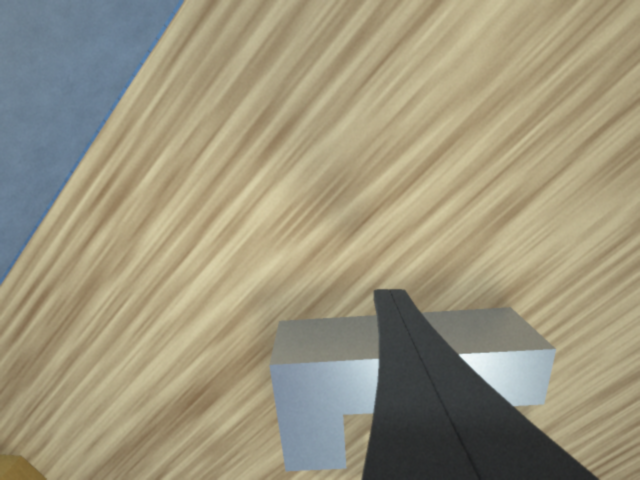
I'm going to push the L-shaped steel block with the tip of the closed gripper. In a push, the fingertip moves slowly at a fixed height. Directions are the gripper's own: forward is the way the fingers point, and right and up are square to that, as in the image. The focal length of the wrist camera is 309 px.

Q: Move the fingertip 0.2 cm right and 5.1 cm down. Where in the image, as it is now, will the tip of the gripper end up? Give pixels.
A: (384, 397)

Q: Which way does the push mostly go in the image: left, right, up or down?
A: down

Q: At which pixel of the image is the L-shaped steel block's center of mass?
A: (380, 372)

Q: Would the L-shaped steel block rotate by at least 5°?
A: No

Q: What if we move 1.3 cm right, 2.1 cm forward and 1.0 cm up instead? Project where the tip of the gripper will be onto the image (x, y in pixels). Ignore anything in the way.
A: (410, 247)

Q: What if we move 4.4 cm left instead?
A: (271, 293)
